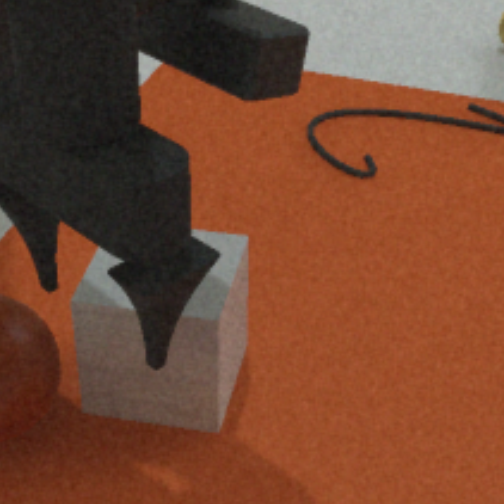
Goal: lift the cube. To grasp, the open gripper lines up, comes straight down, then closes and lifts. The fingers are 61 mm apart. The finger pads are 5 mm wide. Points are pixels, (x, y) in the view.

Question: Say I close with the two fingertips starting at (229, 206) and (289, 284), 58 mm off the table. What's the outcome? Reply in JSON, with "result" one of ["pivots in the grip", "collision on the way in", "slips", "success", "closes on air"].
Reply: {"result": "closes on air"}
